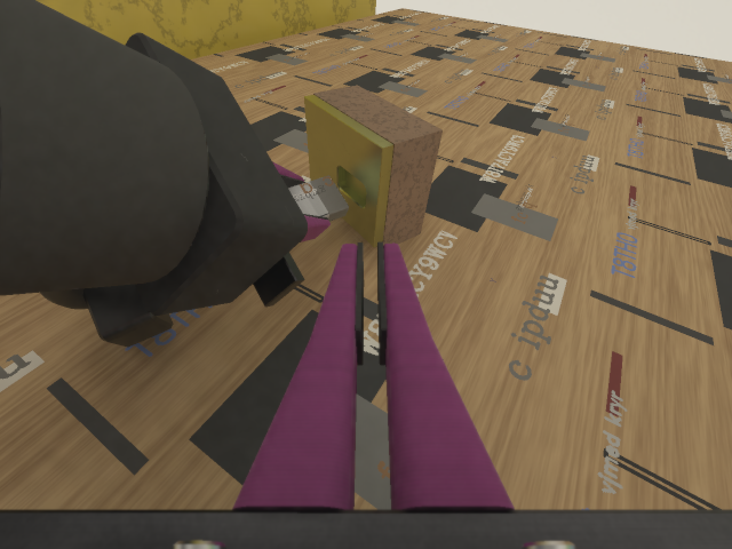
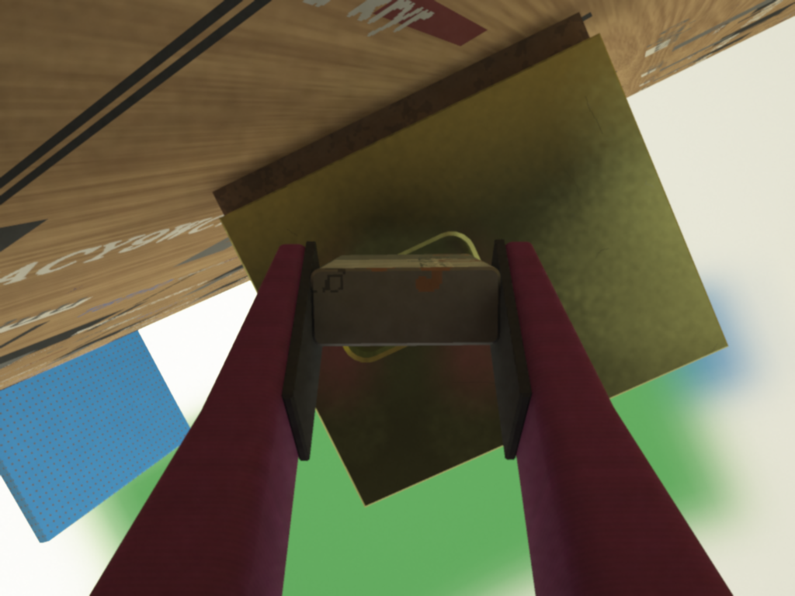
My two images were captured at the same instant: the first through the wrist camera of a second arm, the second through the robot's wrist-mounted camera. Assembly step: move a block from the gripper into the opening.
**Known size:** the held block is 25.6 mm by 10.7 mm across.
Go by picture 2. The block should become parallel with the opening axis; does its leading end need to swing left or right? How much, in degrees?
0.0°
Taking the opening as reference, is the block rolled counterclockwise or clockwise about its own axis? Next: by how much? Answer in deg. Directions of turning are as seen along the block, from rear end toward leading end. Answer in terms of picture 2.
Clockwise, 24.6°
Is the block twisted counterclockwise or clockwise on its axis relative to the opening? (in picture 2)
Clockwise
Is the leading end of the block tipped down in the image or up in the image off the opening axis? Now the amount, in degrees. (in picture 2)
0.0°
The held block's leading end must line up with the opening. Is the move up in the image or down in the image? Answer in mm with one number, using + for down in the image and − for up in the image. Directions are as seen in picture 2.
4
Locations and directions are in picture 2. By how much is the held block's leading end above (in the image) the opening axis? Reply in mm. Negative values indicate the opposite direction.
4
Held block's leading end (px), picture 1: x=337, y=195
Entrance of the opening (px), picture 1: x=350, y=186
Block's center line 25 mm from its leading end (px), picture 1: x=302, y=207
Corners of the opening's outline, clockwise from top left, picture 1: x=337, y=164, x=365, y=187, x=364, y=209, x=337, y=186
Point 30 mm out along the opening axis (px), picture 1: x=308, y=201
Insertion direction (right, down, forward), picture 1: [0.81, -0.40, 0.44]
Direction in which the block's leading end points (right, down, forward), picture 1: [0.81, -0.40, 0.44]
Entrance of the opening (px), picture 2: x=408, y=298
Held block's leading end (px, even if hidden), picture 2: x=405, y=283
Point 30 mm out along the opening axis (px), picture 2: x=409, y=323
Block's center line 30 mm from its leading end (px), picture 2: x=405, y=305
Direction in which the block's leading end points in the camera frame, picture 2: [0.01, -0.13, 0.99]
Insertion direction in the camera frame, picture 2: [0.01, -0.13, 0.99]
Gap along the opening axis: 9 mm
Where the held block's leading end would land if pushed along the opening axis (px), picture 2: x=405, y=278
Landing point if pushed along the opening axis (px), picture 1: x=349, y=191
